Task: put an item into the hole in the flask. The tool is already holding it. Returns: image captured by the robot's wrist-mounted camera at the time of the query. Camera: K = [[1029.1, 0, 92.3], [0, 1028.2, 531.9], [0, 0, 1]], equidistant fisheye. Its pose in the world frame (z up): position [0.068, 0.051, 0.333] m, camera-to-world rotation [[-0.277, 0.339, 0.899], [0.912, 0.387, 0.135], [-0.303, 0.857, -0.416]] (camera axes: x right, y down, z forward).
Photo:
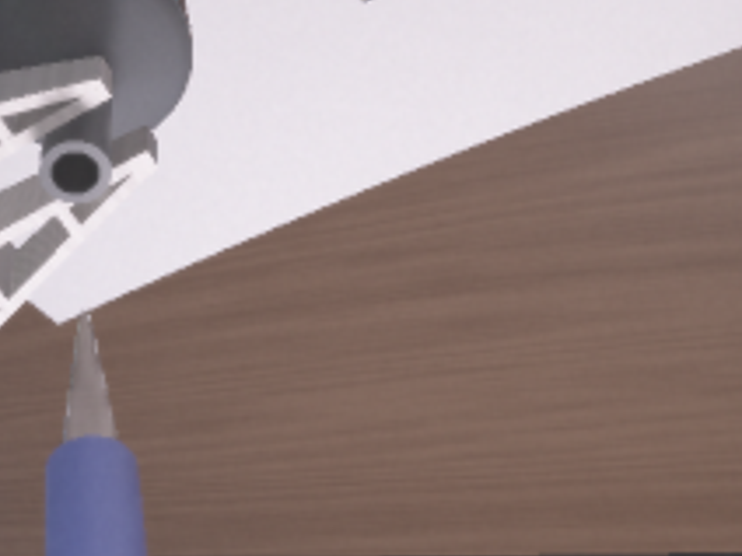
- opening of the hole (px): [75, 173]
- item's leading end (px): [84, 314]
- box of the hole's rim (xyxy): [50, 151, 100, 194]
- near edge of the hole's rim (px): [76, 151]
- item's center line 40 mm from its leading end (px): [95, 543]
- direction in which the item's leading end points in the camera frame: [-0.03, -0.69, 0.72]
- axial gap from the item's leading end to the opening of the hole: 28.1 mm
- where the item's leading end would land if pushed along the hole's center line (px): [88, 196]

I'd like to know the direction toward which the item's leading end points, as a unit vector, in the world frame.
[0.42, -0.20, -0.88]

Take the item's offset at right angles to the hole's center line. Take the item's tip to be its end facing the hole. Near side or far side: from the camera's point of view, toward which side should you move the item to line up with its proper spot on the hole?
Near side

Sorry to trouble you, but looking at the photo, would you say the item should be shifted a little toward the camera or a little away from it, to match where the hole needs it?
toward

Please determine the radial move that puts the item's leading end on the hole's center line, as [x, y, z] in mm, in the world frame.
[-3.0, -3.1, -0.4]

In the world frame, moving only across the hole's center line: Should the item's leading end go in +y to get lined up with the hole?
no

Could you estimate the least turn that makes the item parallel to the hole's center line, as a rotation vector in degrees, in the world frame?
[1, 6, -1]

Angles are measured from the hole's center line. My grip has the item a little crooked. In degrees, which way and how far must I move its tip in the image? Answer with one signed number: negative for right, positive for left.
-2°

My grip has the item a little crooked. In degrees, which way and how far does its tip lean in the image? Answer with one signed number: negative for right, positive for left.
2°

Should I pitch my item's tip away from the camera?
No.

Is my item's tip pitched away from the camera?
Yes.
